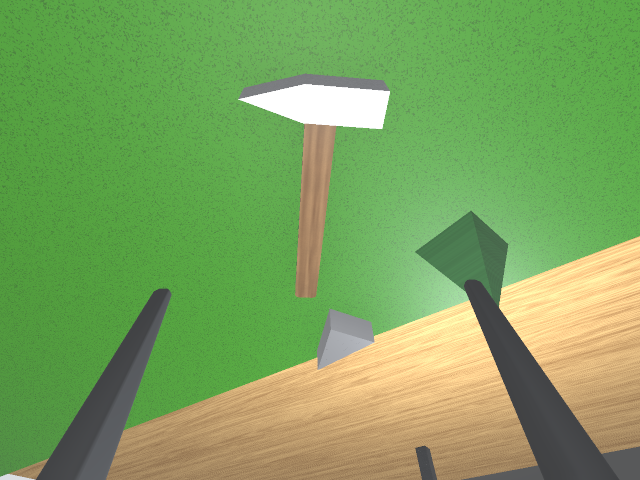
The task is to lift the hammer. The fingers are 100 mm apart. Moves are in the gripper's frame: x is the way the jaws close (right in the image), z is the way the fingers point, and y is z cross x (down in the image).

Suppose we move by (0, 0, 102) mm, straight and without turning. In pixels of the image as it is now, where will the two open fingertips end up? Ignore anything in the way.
(227, 154) and (400, 150)

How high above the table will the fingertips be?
33 mm

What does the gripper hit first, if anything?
Nothing

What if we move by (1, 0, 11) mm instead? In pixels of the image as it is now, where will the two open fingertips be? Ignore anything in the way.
(183, 269) and (457, 261)

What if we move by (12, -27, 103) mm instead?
(239, 106) and (430, 101)

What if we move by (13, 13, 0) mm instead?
(218, 314) and (489, 306)

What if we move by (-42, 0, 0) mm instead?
(46, 296) and (342, 288)
